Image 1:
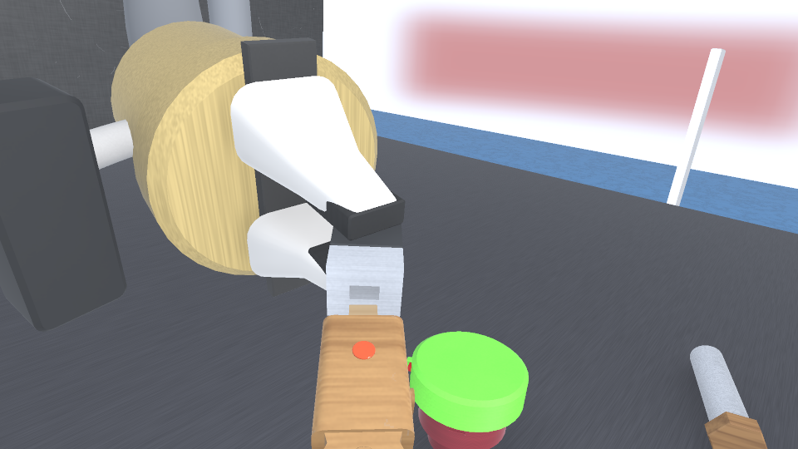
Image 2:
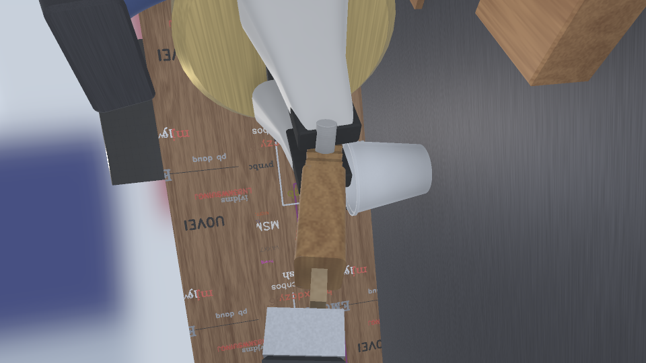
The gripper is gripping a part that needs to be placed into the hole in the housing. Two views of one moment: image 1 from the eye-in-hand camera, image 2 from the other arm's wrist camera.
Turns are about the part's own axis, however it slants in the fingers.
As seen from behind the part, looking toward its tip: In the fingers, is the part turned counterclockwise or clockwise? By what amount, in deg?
0 deg
